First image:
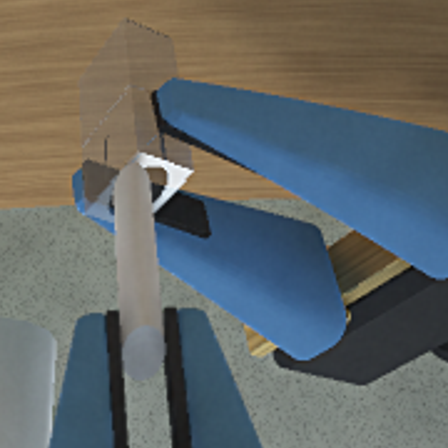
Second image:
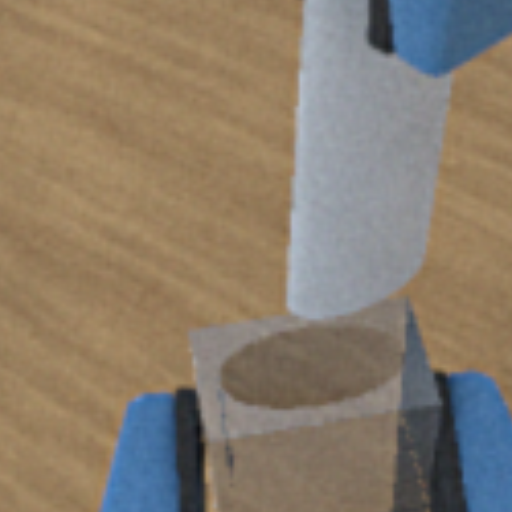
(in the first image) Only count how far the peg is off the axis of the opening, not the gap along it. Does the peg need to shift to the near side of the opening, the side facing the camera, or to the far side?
far

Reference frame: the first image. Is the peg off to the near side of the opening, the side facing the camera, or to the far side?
near

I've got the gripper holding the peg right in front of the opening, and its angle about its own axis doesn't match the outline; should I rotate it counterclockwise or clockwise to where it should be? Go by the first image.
Rotate it 28° clockwise.

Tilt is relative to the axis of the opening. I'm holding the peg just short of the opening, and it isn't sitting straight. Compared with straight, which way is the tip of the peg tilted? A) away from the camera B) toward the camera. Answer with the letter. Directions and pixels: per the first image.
A

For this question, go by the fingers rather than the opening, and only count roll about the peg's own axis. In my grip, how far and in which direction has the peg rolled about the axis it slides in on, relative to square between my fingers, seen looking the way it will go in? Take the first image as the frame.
3° clockwise

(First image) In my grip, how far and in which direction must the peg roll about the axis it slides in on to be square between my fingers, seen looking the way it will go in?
3° counterclockwise

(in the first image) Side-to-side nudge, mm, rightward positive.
1 mm
